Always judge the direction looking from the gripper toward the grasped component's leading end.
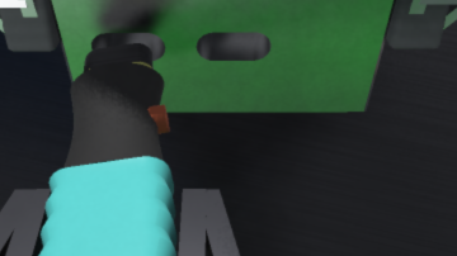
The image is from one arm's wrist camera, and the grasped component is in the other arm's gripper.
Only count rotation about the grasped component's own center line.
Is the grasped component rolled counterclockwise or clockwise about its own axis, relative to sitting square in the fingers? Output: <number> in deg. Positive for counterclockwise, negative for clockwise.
5
